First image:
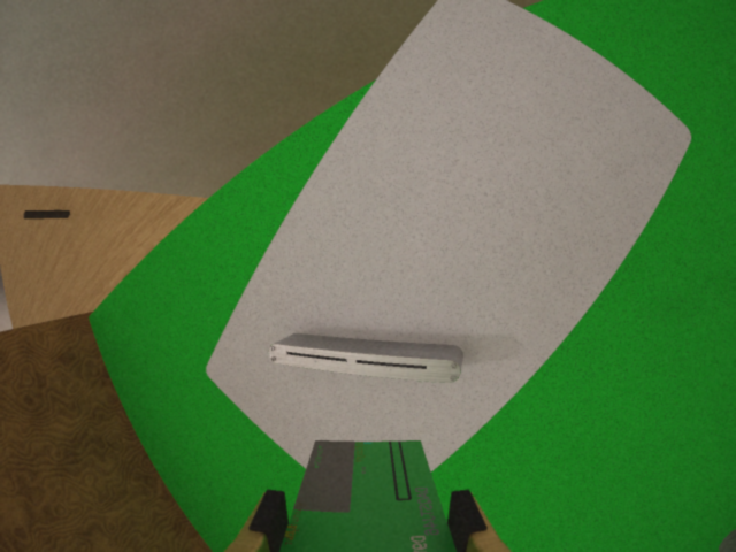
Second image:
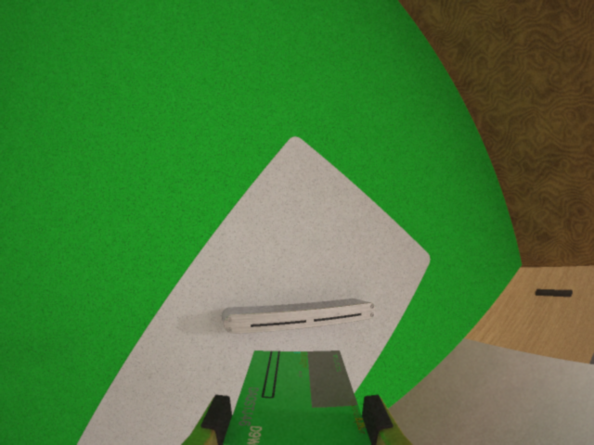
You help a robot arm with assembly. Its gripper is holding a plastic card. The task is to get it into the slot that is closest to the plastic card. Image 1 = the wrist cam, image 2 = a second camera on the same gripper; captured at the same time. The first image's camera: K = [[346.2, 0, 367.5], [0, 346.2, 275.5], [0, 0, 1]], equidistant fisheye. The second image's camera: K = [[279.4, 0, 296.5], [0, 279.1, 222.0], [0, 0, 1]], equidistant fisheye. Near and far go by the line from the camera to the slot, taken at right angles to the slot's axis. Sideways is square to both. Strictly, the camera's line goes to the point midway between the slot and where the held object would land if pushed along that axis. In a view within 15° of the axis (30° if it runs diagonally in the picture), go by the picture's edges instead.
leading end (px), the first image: (367, 441)
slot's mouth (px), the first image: (390, 364)
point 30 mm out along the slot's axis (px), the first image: (379, 379)
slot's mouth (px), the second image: (279, 323)
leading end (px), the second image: (296, 351)
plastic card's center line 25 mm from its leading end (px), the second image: (296, 371)
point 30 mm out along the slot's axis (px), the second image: (288, 331)
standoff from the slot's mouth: 0.0972 m
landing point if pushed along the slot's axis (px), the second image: (265, 318)
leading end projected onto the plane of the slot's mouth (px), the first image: (408, 373)

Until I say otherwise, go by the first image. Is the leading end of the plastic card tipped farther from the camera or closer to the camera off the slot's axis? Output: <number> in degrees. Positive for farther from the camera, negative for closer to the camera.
+15

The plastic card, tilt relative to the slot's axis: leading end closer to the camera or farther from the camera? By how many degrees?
15° farther

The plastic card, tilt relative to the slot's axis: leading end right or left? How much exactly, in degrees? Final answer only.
13° left

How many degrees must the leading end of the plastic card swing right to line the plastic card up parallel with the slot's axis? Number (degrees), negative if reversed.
+13

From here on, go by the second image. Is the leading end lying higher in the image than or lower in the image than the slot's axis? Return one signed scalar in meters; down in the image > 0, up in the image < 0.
-0.0061
